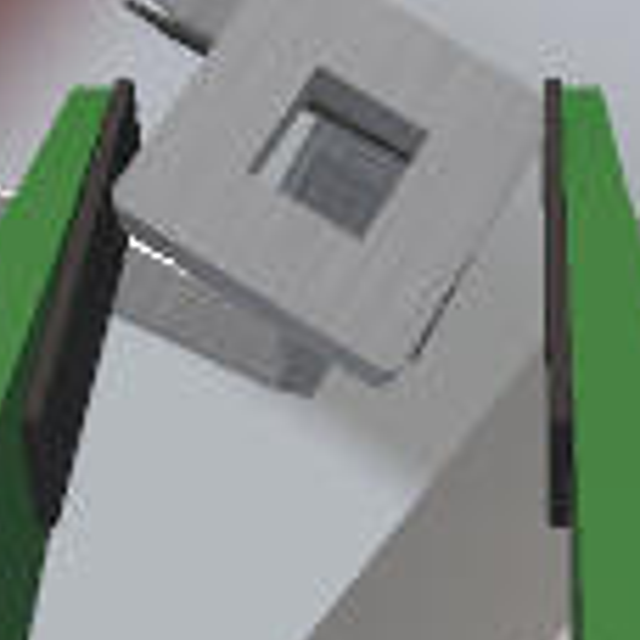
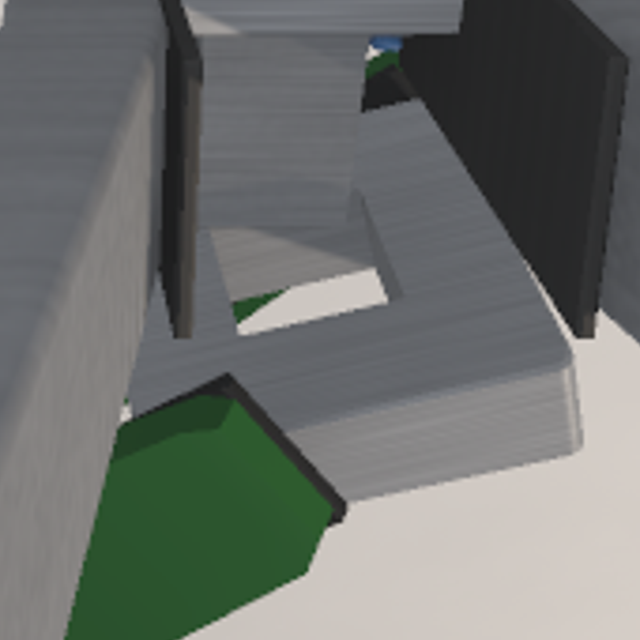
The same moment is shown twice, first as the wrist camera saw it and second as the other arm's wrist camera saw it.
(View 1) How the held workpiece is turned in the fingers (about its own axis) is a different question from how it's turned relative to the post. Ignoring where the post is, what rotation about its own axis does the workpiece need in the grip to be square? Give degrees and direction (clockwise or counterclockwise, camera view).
30° counterclockwise
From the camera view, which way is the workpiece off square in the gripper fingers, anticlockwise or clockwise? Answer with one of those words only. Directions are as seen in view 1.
clockwise
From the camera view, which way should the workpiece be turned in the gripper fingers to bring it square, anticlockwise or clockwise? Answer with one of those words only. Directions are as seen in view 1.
anticlockwise
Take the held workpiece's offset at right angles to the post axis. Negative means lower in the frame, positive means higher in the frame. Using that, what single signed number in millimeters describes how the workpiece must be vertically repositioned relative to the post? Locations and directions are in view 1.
-3.8 mm
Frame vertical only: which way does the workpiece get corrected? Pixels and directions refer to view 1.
Toward the bottom
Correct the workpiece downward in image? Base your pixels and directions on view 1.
Yes
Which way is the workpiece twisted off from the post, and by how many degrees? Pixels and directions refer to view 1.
Clockwise, 3°
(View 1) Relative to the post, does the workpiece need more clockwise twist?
No.
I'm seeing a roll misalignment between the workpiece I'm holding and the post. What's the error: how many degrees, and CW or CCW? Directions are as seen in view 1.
3° CW
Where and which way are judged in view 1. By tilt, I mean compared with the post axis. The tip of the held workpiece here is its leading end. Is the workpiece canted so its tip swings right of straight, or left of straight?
Left
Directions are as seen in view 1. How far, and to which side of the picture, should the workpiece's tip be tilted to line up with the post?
9° to the right
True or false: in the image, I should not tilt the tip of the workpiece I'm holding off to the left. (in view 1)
True
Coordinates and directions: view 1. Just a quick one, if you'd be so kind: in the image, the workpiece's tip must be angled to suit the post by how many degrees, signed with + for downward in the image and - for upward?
-12°
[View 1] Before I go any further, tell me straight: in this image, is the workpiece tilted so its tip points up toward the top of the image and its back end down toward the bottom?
No
